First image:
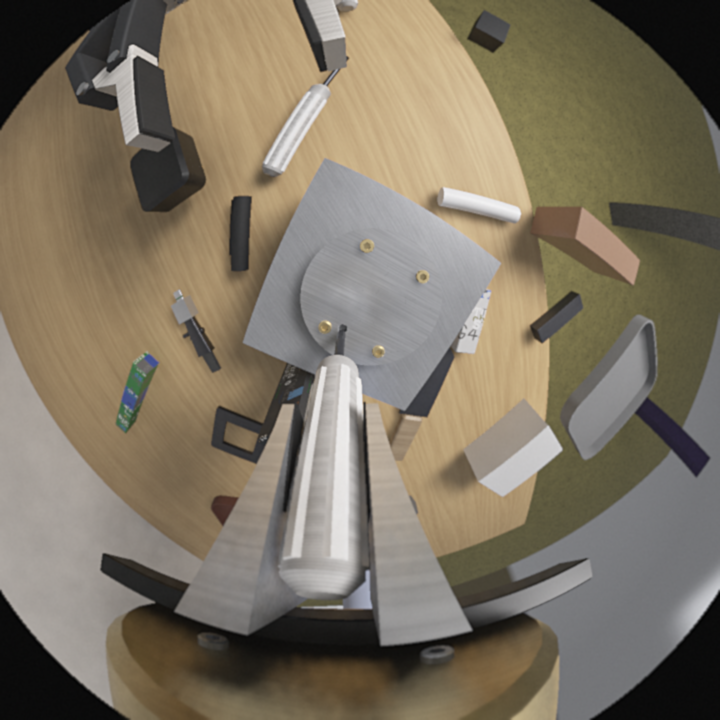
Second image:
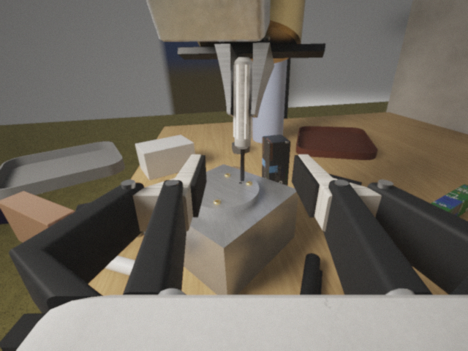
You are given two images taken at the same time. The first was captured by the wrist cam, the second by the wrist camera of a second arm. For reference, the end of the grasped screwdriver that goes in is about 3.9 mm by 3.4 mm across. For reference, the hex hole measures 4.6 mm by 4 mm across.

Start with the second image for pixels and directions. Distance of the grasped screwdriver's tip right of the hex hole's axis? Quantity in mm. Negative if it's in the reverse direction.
+1.0
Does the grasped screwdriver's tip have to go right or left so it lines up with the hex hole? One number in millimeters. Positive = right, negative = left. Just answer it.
-1.0
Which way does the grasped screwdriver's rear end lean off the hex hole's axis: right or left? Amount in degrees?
Right, 2°
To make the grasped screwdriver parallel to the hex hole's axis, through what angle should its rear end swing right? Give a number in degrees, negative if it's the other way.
-2
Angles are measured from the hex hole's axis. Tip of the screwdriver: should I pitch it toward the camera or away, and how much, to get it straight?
Away, 2°
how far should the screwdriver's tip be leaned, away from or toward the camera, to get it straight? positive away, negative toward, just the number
+2°
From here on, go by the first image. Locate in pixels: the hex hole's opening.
x=342, y=329
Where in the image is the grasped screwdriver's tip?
x=341, y=332
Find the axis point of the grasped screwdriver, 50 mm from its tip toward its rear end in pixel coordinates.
x=335, y=399
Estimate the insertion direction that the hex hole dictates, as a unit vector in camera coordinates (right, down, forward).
[-0.05, -0.45, 0.89]
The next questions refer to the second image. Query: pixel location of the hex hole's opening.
x=241, y=182
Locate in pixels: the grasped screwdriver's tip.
x=242, y=180
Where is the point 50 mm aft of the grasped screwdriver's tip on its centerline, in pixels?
x=242, y=128
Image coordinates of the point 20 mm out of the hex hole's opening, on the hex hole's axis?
x=240, y=163
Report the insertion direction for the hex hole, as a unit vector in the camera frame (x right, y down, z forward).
[0.04, 0.90, 0.44]
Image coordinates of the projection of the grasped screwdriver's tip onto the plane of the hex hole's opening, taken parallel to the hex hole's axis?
x=242, y=182
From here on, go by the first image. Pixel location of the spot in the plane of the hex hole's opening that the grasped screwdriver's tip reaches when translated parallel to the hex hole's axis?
x=341, y=331
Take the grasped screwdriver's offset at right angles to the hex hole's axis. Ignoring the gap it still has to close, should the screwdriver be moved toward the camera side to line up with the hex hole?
Yes
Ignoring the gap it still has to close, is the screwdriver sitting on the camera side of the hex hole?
No
